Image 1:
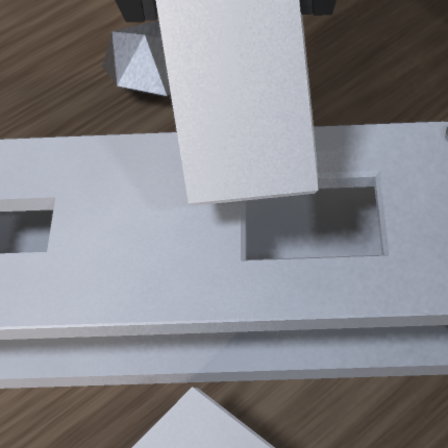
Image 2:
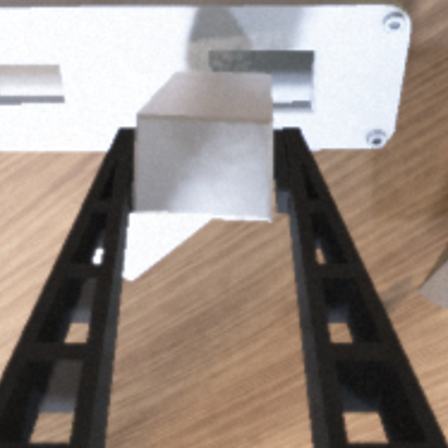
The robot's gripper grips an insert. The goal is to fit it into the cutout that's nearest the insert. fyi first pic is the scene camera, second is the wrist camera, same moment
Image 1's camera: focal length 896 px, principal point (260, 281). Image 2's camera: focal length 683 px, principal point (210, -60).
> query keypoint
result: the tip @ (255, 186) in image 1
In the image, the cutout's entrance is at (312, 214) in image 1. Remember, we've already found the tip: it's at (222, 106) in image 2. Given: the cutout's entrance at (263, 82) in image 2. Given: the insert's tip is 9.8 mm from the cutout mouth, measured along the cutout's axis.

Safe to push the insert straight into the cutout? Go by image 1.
No. Tilt the insert's back end 4° to the right and 32° toward the viewer, pivoting on its tip. Shift the insert 12 mm to the right. Then push it straight in.
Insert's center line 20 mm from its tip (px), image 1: (243, 94)
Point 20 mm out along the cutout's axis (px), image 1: (312, 152)
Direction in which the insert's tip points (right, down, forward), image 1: [0.12, 0.91, 0.39]
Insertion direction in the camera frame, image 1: [0.05, 0.57, 0.82]
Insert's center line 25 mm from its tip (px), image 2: (216, 125)
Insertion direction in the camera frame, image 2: [0.00, -0.49, 0.87]
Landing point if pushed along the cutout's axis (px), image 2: (222, 82)
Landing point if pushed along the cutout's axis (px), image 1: (258, 215)
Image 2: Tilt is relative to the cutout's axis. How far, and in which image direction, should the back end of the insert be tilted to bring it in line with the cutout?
2° to the right
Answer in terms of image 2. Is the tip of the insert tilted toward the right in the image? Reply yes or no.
yes
